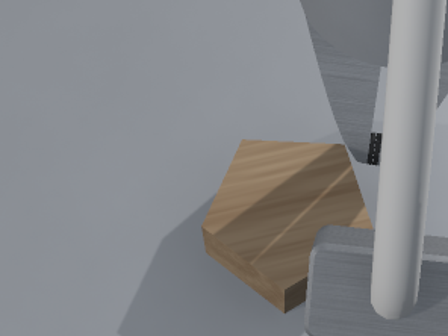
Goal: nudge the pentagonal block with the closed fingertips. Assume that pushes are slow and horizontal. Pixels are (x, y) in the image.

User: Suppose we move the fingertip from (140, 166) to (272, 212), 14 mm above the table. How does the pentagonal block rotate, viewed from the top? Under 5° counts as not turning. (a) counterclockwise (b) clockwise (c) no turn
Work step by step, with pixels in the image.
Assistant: In the image, it goes mostly right.
The center of mass is at (289, 219).
The push's line passes through the center of mass.
Pushing right, through the center of mass, slides it with almost no turn.
Answer: c
